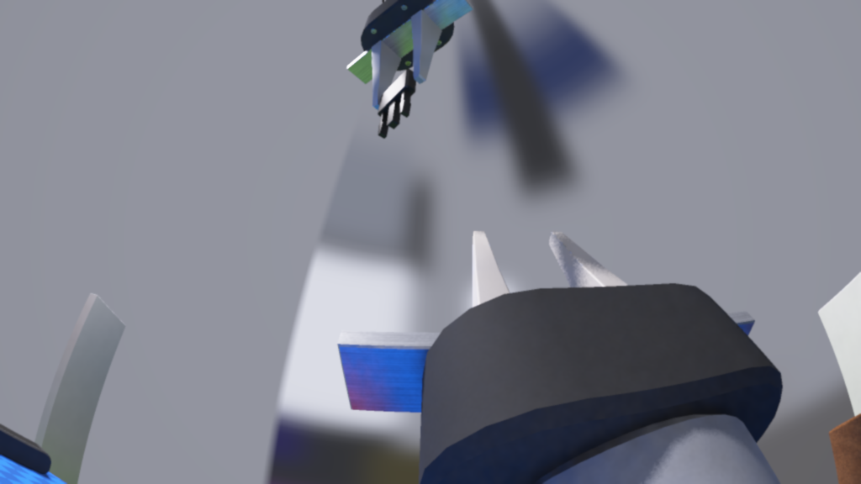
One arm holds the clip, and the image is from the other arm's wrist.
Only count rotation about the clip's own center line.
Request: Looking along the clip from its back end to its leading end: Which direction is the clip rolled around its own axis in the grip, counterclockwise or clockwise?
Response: Clockwise

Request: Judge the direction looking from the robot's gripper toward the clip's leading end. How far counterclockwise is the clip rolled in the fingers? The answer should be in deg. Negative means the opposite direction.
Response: -10

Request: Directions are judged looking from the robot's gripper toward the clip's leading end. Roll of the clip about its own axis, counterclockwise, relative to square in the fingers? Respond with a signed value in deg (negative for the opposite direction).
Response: -10
